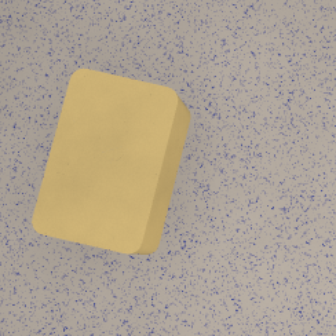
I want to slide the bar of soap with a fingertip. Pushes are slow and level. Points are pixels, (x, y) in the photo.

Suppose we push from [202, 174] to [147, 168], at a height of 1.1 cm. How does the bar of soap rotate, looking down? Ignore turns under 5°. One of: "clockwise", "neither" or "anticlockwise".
neither
